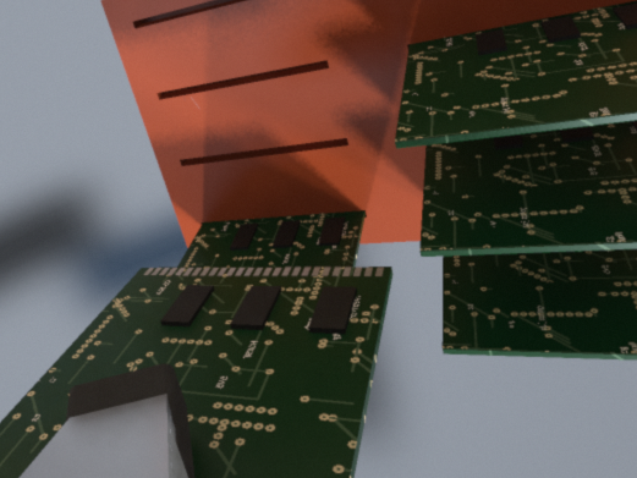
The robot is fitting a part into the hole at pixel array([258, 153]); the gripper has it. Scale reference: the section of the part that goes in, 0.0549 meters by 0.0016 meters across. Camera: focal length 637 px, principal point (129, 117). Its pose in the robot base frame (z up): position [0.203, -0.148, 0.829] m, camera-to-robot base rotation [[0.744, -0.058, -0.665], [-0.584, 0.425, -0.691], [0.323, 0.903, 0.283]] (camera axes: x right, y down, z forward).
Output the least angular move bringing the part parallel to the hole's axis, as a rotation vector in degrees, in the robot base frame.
[8, -2, 0]
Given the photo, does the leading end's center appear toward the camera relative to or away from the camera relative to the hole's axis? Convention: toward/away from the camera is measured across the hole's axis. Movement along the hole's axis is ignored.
toward
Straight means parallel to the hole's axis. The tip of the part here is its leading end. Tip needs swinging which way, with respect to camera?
Toward the camera.
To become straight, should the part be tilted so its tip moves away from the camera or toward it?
It should be tilted so its tip moves toward the camera.
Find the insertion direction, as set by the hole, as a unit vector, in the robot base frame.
[-0.22, -0.98, 0.00]
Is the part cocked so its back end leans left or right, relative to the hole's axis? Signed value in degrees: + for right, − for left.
-5
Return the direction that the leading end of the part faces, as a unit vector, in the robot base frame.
[-0.22, -0.96, 0.14]
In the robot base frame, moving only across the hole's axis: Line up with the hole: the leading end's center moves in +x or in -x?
-x
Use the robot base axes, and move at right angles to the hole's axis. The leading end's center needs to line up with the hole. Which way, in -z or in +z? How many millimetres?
+z, 5 mm
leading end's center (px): (255, 270)
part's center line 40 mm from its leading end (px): (186, 388)
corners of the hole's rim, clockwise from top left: (179, 159), (346, 137), (348, 145), (181, 166)
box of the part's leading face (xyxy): [144, 266, 388, 273]
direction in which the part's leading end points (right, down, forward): [0.44, -0.27, 0.85]
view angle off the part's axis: 33 degrees
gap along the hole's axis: 70 mm
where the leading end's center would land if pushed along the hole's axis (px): (312, 131)
